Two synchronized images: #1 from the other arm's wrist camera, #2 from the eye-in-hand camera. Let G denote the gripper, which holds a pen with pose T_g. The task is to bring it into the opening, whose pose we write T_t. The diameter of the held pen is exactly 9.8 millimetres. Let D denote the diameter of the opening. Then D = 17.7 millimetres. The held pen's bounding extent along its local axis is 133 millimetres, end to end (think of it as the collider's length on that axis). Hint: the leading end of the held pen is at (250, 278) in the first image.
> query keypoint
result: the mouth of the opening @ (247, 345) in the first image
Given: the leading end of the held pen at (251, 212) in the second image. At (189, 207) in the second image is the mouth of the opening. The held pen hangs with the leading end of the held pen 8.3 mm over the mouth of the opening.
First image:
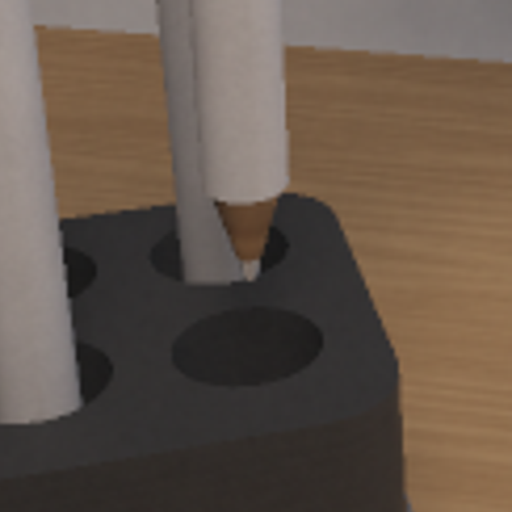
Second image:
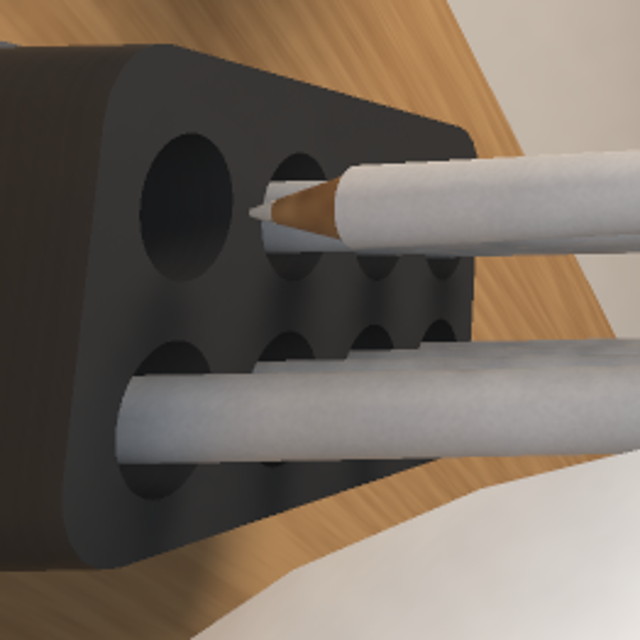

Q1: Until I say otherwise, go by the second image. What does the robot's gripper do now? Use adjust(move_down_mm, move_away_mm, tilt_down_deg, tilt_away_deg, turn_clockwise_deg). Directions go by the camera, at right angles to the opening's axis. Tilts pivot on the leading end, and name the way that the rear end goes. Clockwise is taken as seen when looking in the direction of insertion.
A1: adjust(-0.9, 1.1, 2, 1, 0)
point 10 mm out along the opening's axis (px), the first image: (241, 270)
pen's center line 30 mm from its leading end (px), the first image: (237, 40)
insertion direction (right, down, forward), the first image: [0.02, 0.92, 0.39]
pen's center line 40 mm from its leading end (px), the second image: (586, 194)
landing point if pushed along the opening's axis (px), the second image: (182, 214)
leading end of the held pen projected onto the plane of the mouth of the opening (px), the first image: (255, 340)
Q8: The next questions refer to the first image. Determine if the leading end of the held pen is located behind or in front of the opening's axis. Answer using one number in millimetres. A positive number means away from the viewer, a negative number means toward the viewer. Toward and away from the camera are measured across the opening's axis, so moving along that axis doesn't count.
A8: 1
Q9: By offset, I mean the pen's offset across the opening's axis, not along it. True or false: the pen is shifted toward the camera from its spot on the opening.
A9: False
